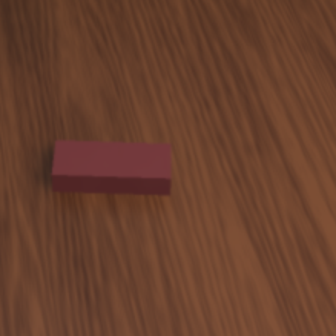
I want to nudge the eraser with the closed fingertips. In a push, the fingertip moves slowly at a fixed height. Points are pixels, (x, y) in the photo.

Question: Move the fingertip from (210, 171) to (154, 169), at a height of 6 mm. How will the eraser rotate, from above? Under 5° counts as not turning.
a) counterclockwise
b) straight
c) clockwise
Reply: b

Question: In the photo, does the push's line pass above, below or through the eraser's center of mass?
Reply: Through it

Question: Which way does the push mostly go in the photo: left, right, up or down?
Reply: left
